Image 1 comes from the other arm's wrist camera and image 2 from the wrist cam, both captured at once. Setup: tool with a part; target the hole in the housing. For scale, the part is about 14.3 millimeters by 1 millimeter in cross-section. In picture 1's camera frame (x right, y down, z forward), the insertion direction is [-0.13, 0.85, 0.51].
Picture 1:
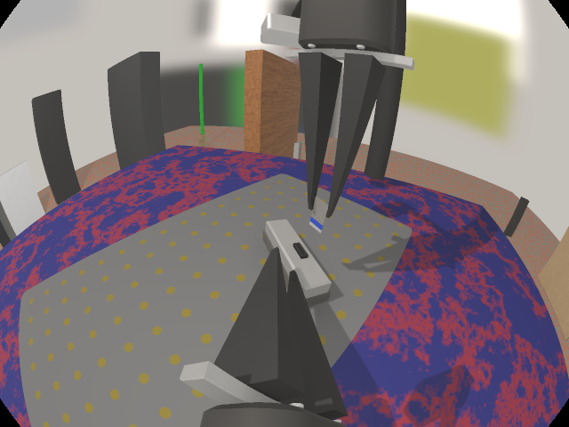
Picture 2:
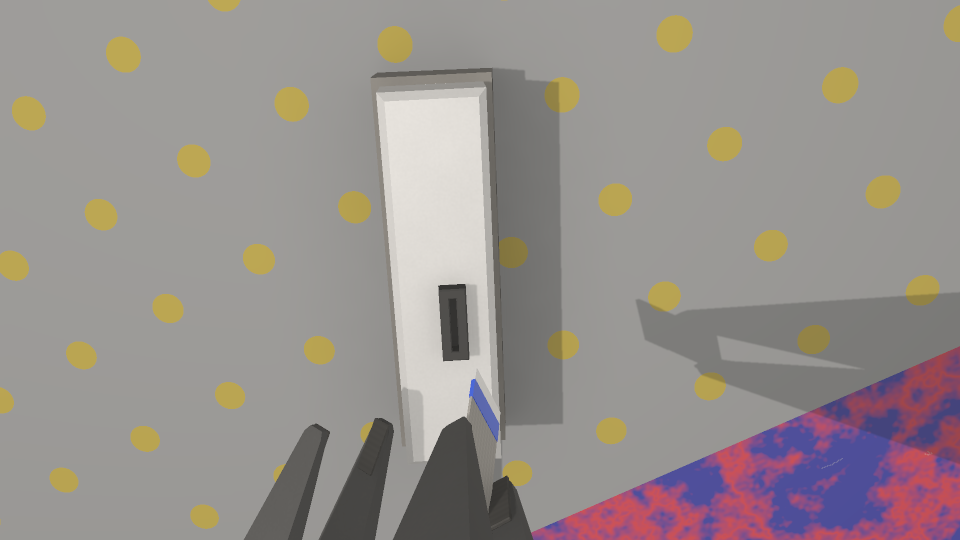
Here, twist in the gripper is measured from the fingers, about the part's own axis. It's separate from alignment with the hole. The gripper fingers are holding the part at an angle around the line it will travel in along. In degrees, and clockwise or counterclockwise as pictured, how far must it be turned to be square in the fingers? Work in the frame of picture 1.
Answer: 9.9 degrees, counterclockwise
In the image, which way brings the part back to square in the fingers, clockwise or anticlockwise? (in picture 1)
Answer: anticlockwise
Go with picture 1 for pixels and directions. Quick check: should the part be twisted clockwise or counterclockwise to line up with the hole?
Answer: clockwise
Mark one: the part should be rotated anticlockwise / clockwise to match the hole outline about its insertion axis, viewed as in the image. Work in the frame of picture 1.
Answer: clockwise
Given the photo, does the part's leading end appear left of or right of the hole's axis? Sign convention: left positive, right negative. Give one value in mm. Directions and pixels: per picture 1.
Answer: -8.7
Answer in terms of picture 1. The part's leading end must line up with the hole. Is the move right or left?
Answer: Left
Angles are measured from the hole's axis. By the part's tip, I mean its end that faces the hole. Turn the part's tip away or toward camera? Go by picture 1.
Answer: toward
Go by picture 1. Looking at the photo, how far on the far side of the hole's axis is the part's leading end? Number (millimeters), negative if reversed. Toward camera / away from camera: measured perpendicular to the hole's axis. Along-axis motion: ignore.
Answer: -0.4
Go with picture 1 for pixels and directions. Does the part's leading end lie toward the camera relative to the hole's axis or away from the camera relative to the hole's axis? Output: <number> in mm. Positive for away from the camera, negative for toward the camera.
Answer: -0.4
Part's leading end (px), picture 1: (315, 228)
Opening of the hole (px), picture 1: (300, 248)
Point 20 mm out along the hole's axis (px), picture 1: (304, 232)
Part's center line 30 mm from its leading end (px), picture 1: (321, 204)
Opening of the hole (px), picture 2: (454, 325)
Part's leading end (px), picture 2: (486, 390)
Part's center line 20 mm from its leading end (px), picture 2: (479, 451)
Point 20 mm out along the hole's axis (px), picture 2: (455, 358)
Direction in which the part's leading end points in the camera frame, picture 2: [0.09, -0.52, 0.85]
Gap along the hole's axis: 27.7 mm
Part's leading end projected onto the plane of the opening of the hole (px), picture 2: (480, 342)
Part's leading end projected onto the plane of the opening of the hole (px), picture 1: (309, 251)
